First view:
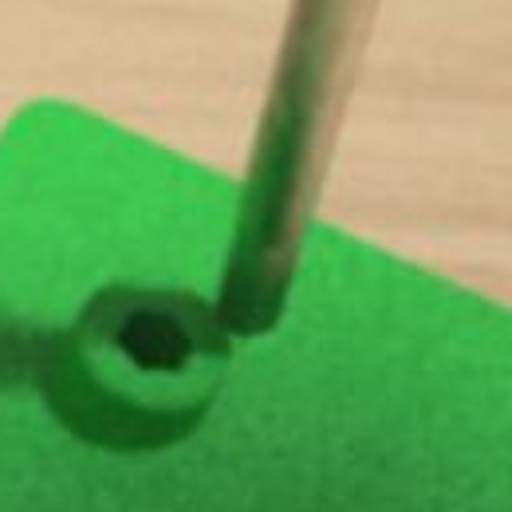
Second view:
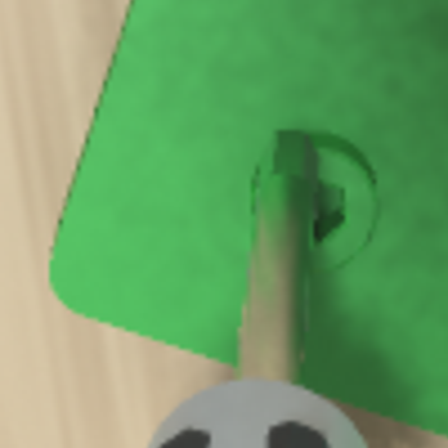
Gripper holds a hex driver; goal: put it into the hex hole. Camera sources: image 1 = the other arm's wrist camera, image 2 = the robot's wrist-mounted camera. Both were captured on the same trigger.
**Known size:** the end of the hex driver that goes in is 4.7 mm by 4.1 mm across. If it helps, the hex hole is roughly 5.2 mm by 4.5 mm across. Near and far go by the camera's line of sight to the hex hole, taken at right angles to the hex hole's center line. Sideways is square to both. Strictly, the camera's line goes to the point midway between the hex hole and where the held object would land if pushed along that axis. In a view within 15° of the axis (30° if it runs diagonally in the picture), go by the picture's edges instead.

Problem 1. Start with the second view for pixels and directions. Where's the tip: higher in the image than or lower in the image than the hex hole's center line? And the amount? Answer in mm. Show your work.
Tip at (290, 153), hex hole at (315, 211)
Gap along the axis ≈ 1.7 mm
Pushed straight in, it lands at (290, 148)
Its miss has a component of 63.4 px up in the image
Scale that way ≈ 12.21 px/mm
Offset = 63.4 / 12.21 = 5.2 mm
Answer: 5.2 mm higher

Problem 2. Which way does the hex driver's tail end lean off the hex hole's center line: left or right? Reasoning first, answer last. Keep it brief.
Tip at (290, 153)
50 mm back along its center line: (263, 428)
If it were straight, that would be at (300, 338)
The difference has a component of 35.9 px left
At about 14.73 px/mm, that's 35.9 / 14.73 = 2.4 mm
Its tail end leans asin(2.4 / 50) = 3° that way, so its tip points right
Answer: Left

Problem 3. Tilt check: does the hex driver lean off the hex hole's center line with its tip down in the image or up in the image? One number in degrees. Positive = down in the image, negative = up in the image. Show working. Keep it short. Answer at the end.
Tip at (290, 153)
50 mm back along its center line: (263, 428)
If it were straight, that would be at (300, 338)
The difference has a component of 91.6 px down in the image
At about 14.21 px/mm, that's 91.6 / 14.21 = 6.4 mm
Its tail end leans asin(6.4 / 50) = 7° that way, so its tip points up in the image
Answer: -7

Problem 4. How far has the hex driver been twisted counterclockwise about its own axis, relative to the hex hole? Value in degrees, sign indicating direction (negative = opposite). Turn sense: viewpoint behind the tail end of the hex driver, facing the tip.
18

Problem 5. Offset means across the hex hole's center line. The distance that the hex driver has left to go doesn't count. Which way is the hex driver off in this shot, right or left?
It's off to the left.
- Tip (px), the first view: (244, 313)
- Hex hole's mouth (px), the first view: (156, 338)
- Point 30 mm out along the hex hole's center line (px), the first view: (301, 60)
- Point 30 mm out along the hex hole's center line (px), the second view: (322, 319)
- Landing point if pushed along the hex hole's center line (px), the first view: (237, 326)
